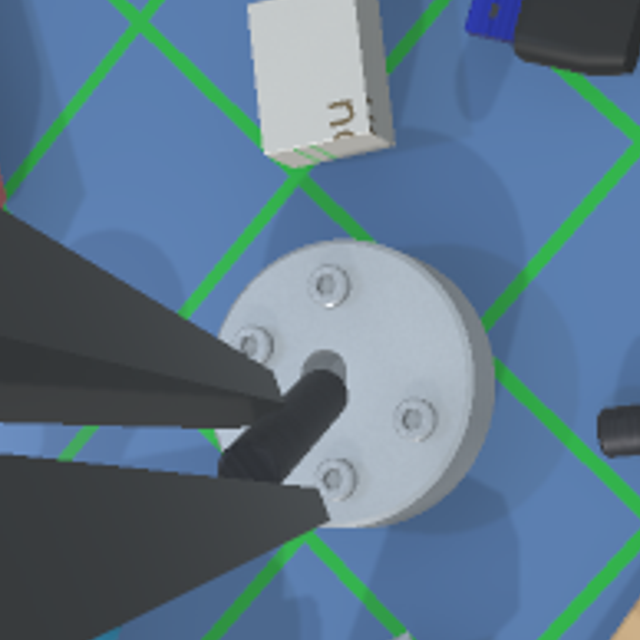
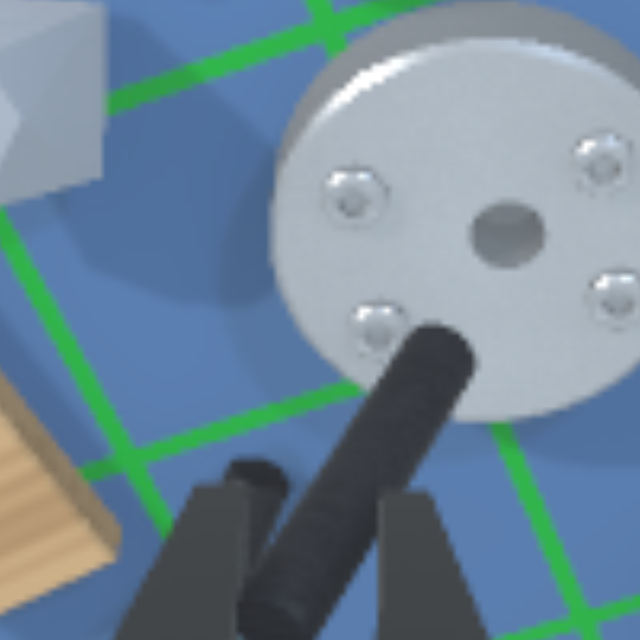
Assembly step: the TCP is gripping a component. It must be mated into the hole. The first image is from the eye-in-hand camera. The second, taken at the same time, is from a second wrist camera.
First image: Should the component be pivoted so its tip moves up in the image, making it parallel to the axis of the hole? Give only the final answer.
No
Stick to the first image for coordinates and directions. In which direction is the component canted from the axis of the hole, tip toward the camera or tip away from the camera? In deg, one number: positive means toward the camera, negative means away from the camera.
-15.9
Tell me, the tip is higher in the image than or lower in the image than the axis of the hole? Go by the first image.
Lower
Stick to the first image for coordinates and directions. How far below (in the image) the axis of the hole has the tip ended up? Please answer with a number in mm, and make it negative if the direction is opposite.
3
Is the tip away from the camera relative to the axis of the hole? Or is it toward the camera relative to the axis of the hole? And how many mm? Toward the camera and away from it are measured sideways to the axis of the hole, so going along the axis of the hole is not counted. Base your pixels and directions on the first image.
8 mm toward
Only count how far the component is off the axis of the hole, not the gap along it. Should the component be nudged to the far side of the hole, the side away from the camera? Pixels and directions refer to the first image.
Yes
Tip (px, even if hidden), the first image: (323, 394)
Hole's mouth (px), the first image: (323, 374)
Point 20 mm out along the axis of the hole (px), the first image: (264, 363)
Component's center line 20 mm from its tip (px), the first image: (291, 426)
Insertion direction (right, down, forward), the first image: [0.30, 0.04, 0.95]
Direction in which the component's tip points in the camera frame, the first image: [0.07, -0.25, 0.97]
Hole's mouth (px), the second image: (508, 235)
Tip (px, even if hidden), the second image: (442, 352)
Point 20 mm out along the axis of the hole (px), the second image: (516, 333)
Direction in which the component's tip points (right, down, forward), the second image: [0.31, -0.57, 0.76]
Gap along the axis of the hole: 16 mm
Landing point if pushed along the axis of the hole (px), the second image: (439, 274)
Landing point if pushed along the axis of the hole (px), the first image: (366, 401)
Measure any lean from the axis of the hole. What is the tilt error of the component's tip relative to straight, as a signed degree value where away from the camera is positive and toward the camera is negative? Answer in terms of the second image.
-2.7°
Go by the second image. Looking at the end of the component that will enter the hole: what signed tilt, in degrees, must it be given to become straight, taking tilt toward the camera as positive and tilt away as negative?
-2.7°
